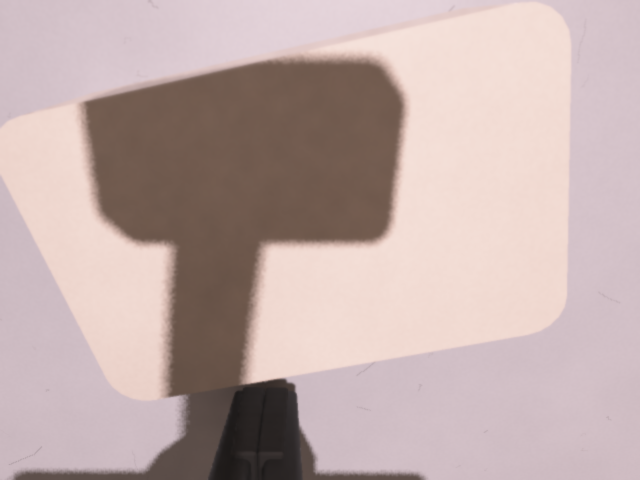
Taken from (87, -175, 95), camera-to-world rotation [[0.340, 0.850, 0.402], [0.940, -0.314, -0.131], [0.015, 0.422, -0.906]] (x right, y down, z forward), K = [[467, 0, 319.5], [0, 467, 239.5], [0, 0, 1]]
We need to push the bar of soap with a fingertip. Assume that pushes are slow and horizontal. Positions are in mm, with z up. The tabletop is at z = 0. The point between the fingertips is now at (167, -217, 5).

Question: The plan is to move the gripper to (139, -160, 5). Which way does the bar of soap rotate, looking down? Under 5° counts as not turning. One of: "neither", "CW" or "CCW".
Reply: CCW

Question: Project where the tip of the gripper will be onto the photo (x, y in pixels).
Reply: (464, 245)

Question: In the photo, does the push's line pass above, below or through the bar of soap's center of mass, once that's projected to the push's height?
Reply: Below it
